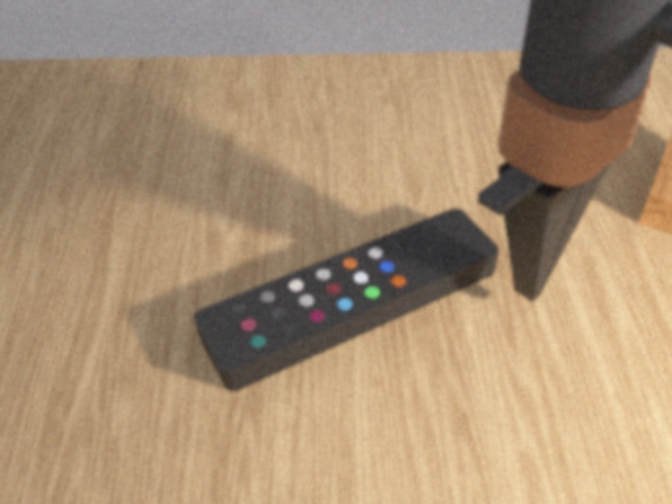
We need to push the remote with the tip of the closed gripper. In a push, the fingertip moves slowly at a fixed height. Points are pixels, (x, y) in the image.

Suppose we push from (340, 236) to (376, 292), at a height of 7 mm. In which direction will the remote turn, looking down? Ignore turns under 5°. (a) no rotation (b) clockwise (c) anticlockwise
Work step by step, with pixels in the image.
In the image, it goes mostly down.
The center of mass is at (354, 291).
The push's line passes right of the center of mass.
Pushing down, right of the center of mass, turns it clockwise.
Answer: b
